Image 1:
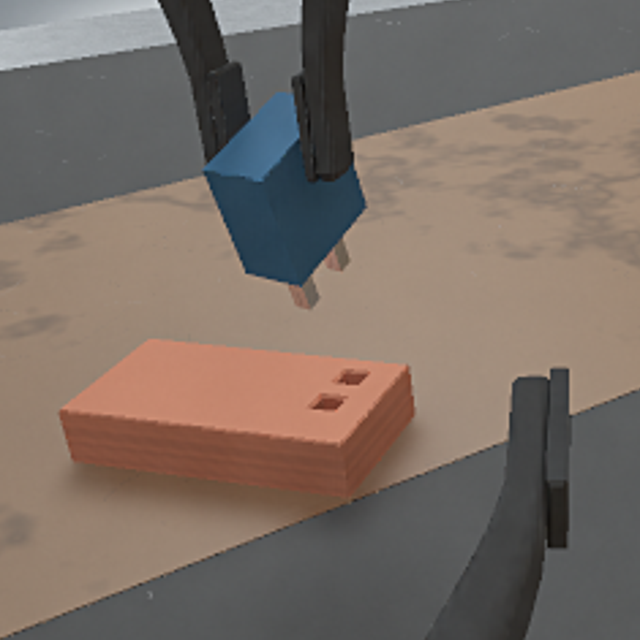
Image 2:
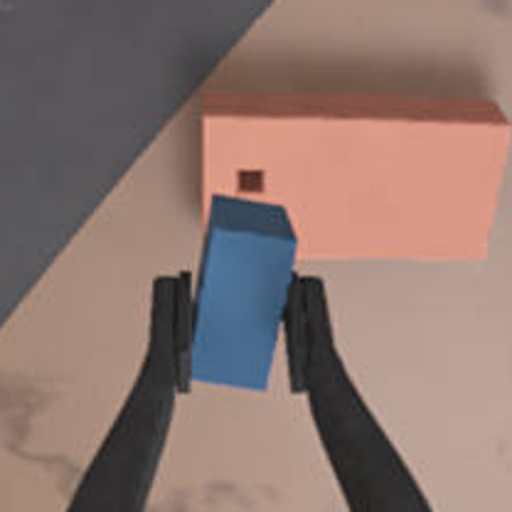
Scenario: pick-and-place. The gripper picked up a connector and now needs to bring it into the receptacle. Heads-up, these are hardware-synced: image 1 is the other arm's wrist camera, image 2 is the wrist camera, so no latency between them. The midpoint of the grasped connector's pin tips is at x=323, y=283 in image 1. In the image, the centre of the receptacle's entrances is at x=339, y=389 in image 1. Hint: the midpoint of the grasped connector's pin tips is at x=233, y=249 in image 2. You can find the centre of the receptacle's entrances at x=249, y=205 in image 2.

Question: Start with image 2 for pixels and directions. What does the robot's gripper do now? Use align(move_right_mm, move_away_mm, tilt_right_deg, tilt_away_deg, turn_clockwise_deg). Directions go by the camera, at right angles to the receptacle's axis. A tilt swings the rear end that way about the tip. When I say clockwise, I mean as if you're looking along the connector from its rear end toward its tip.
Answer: align(3.8, 8.0, -1, 18, -10)

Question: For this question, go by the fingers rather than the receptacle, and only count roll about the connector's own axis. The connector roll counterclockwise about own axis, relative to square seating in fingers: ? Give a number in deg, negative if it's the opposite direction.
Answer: -9.9
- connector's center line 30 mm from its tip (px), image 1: x=280, y=164
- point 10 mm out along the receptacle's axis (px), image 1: x=333, y=349
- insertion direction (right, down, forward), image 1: [0.04, 0.85, 0.52]
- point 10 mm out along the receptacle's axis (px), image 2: x=251, y=229
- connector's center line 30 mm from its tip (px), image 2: x=238, y=298
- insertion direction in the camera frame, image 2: [0.00, -0.63, 0.78]
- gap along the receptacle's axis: 29.5 mm
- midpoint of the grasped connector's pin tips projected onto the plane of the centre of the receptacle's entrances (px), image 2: x=229, y=175
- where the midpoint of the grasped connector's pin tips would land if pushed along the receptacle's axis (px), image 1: x=343, y=407
